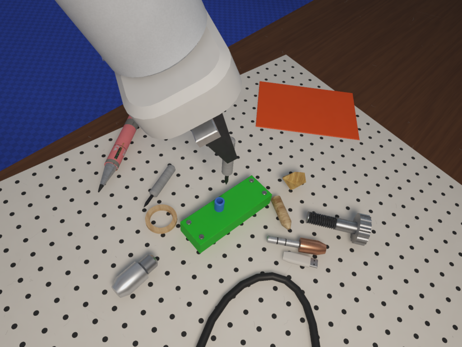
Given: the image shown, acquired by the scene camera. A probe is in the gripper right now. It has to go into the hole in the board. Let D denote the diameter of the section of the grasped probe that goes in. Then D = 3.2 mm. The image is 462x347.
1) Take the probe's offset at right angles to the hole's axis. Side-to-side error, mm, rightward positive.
4.1 mm

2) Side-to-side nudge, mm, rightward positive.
-4.1 mm

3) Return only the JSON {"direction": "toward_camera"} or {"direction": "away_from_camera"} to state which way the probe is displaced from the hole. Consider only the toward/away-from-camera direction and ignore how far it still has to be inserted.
{"direction": "away_from_camera"}

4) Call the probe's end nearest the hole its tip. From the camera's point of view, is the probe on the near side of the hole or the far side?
The far side.
